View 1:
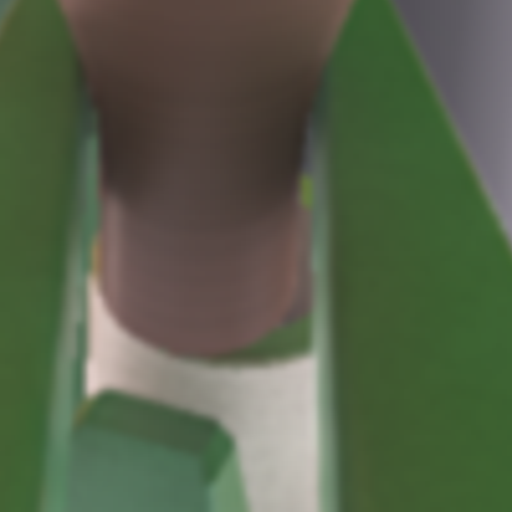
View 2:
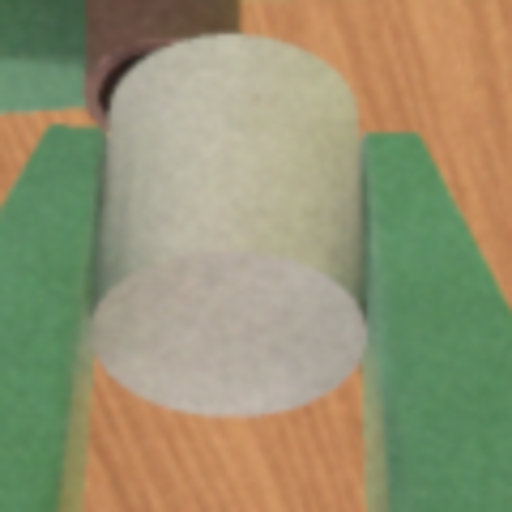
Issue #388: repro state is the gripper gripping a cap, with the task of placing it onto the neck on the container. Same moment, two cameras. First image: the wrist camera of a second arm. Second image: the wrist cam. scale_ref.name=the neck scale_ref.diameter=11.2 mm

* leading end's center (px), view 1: (236, 256)
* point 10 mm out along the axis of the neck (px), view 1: (194, 401)

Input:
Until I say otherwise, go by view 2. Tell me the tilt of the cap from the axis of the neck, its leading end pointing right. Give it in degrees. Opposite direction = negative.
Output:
3

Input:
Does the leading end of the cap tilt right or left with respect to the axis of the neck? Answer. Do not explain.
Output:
right
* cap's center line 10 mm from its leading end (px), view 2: (231, 236)
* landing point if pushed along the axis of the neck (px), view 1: (237, 226)
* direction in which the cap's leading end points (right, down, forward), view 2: [0.00, -0.62, 0.78]
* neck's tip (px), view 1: (197, 280)
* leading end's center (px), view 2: (234, 117)

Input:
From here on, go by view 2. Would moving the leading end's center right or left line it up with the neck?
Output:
left

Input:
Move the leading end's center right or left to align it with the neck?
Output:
left
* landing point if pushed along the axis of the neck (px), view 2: (232, 90)
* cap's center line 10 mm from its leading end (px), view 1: (228, 380)
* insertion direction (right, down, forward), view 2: [-0.05, -0.62, 0.78]
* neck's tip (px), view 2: (164, 96)
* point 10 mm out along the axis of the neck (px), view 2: (166, 211)
